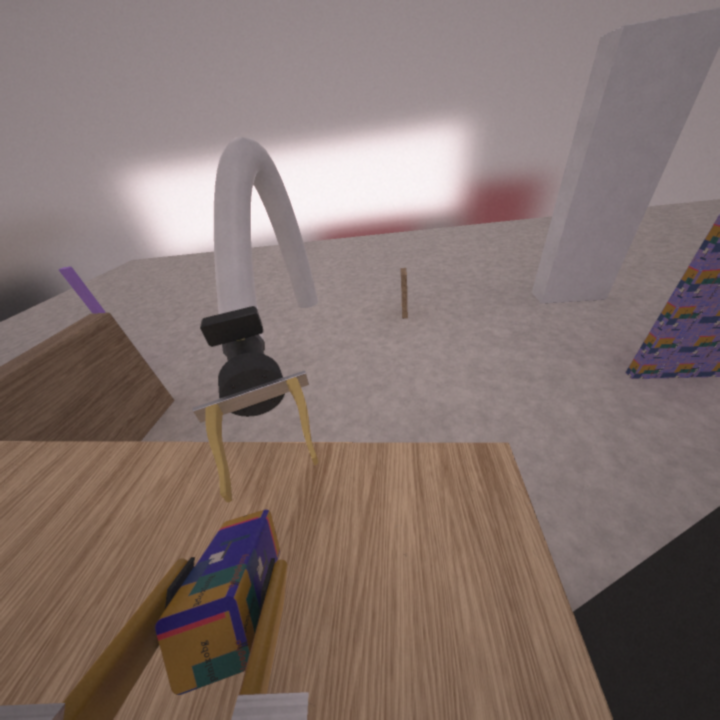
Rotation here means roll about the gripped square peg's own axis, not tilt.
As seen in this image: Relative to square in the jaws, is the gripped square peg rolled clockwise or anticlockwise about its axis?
anticlockwise

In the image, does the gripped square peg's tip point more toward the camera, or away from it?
away

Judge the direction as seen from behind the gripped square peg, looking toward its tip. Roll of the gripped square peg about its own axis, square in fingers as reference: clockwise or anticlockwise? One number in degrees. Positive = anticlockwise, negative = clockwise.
19
